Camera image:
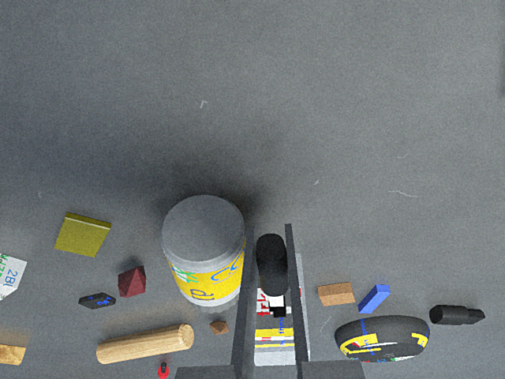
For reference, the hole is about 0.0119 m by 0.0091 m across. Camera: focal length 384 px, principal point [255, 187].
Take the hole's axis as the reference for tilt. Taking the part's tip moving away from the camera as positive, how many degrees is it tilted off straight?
-1.8°
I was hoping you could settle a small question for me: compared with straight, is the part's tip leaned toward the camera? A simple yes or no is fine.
Yes
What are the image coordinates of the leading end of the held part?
[276, 295]
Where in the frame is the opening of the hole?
[279, 306]
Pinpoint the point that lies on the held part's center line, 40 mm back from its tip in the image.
[271, 257]
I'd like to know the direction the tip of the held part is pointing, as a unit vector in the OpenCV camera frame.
[0.09, 0.63, 0.77]
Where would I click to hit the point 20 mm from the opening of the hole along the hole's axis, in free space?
[277, 292]
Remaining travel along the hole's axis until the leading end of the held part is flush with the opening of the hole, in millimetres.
16.6 mm
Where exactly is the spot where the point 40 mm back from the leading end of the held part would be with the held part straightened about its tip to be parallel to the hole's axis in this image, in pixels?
[271, 260]
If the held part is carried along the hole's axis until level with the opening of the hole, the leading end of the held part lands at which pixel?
[277, 307]
